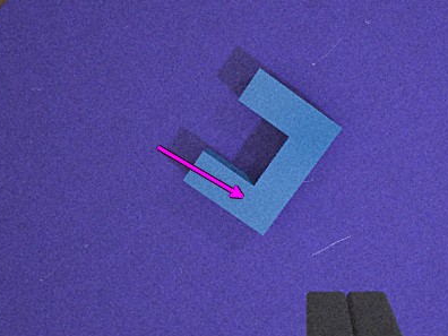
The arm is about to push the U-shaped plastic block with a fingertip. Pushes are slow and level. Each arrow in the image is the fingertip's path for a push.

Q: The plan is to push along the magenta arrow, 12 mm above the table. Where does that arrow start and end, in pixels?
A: From (159, 147) to (241, 196)

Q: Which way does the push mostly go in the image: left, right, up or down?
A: right

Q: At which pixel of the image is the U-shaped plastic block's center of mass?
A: (268, 157)

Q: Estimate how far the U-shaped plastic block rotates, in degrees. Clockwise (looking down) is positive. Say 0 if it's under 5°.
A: -36
